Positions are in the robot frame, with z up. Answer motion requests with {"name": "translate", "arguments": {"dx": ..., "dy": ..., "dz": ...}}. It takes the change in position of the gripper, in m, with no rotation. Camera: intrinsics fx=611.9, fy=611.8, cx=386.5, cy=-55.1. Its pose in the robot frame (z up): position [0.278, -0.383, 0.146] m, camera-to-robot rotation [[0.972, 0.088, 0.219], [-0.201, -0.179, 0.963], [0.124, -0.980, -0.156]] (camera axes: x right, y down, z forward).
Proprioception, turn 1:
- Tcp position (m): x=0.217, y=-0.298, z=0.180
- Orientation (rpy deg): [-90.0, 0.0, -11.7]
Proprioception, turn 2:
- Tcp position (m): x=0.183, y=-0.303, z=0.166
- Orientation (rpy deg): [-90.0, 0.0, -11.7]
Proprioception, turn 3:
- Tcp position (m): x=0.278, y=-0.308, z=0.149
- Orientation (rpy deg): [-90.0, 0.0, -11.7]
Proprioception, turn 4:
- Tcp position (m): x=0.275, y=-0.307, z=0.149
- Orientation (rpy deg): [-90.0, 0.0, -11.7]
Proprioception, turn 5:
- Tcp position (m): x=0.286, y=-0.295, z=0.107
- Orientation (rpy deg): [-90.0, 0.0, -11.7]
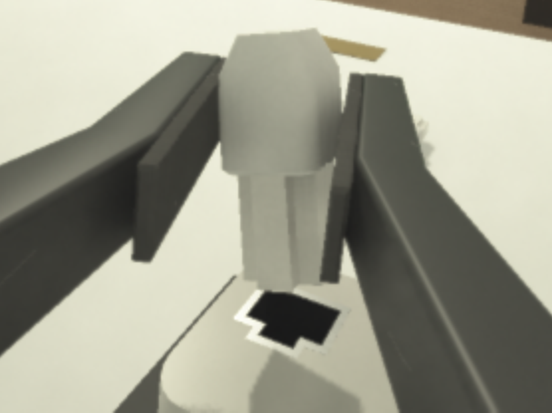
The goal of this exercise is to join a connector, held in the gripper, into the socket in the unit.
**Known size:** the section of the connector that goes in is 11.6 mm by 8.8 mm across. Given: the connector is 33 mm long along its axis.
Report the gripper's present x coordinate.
0.286 m
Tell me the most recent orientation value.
[-90.0, 0.0, -11.7]
